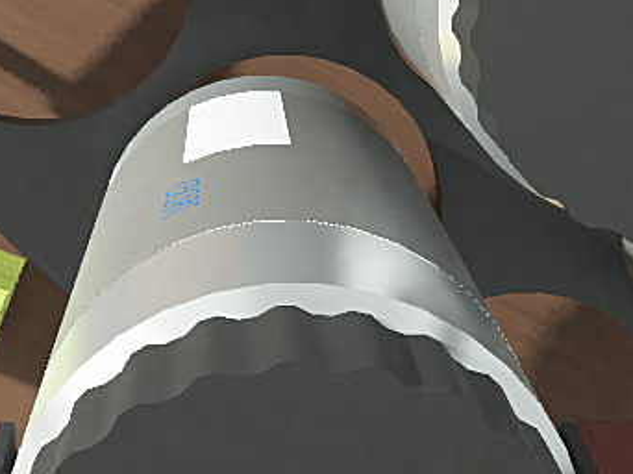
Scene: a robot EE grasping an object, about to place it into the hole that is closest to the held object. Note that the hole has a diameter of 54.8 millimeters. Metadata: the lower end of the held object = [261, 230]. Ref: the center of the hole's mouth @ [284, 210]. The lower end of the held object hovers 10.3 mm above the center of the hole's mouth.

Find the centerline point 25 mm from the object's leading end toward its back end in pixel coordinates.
[266, 280]
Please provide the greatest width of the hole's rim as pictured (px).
315
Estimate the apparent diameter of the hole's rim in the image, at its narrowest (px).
303
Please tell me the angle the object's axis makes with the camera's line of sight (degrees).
17
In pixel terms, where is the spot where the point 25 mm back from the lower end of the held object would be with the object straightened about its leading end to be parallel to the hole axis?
[266, 280]
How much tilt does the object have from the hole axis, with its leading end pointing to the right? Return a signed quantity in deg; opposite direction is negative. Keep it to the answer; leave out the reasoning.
0
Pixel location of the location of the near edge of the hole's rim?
[265, 56]
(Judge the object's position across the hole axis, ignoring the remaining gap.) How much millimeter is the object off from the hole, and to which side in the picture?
4 mm to the left
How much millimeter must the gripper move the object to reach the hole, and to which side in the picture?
4 mm to the right
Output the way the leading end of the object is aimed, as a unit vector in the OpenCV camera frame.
[0.00, -0.15, 0.99]
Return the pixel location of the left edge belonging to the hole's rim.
[128, 229]
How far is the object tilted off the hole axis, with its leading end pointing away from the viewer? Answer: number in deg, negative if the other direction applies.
0
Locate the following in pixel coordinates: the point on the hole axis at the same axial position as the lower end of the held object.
[287, 227]
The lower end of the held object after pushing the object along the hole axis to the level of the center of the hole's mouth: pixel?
[260, 212]
